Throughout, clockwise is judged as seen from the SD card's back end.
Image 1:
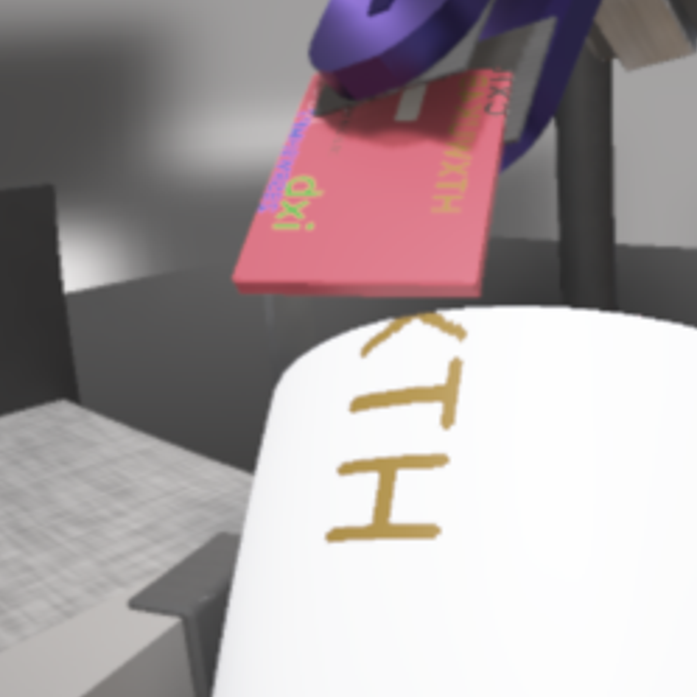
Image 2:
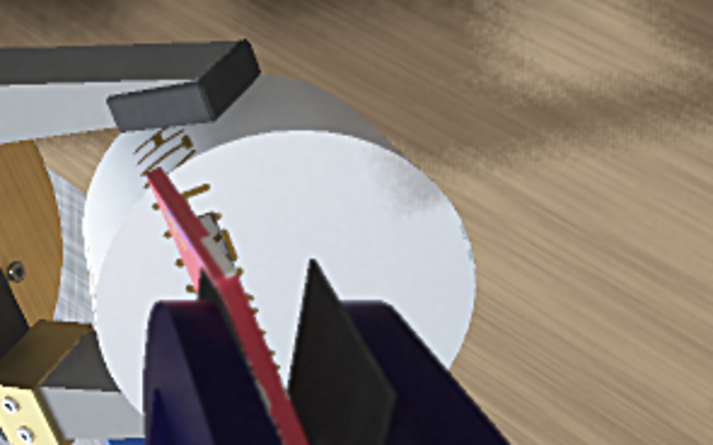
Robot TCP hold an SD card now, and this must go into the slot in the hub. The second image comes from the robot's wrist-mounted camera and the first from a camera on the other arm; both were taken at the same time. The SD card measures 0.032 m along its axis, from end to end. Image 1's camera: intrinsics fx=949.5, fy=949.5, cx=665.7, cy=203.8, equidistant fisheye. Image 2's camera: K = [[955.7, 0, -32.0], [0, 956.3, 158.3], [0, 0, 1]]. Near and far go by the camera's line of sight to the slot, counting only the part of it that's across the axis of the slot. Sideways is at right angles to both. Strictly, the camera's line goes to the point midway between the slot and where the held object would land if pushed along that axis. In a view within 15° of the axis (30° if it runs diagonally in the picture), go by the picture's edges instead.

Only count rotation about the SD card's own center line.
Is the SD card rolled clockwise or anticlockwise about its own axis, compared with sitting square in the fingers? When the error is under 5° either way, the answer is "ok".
Anticlockwise

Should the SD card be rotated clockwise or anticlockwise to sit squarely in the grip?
Clockwise

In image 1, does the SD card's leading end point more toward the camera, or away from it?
Toward
